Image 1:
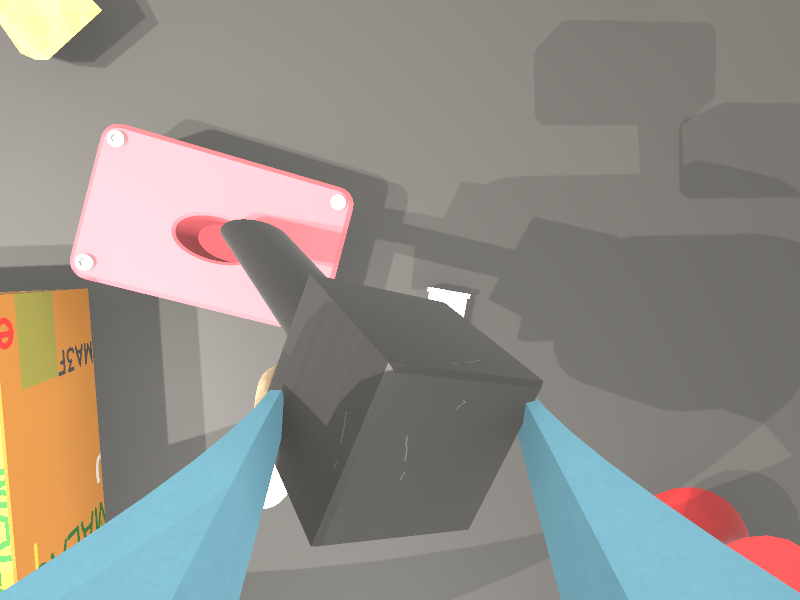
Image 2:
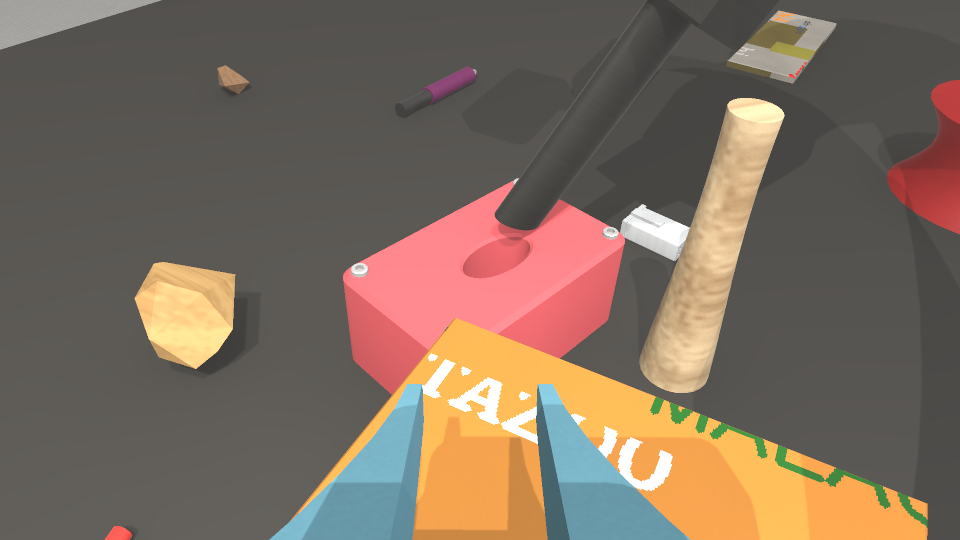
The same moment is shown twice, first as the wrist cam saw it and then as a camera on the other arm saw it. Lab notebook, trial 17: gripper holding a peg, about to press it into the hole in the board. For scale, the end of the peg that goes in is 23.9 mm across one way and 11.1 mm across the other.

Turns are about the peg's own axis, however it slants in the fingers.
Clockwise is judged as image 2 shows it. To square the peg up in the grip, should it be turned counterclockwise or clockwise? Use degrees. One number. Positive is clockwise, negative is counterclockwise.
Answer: -25
